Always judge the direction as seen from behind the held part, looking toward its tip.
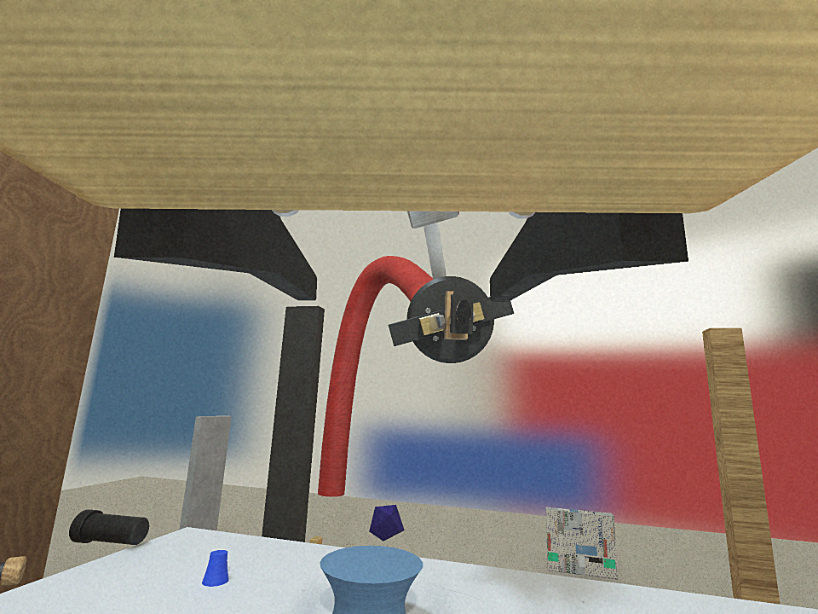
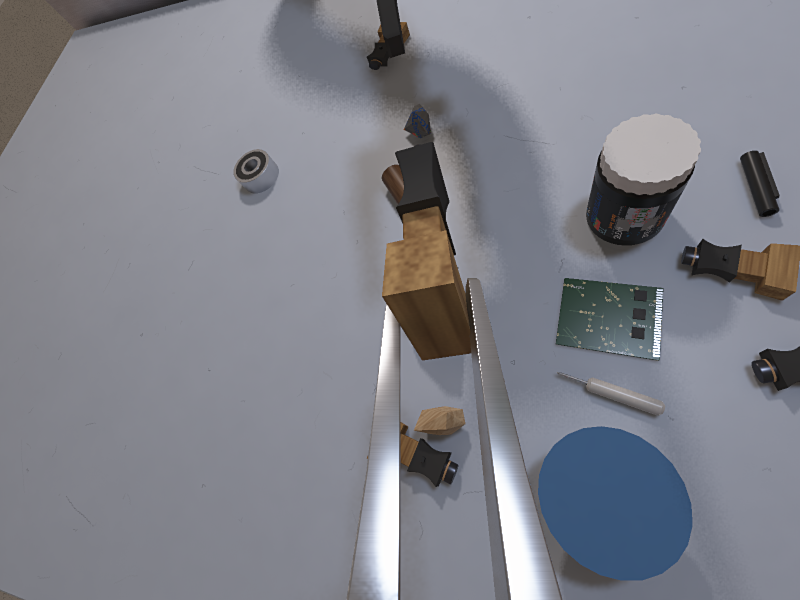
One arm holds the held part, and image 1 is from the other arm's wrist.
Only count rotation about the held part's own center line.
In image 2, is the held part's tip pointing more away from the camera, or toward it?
away
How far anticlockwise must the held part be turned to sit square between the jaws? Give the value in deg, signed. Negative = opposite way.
-17.1
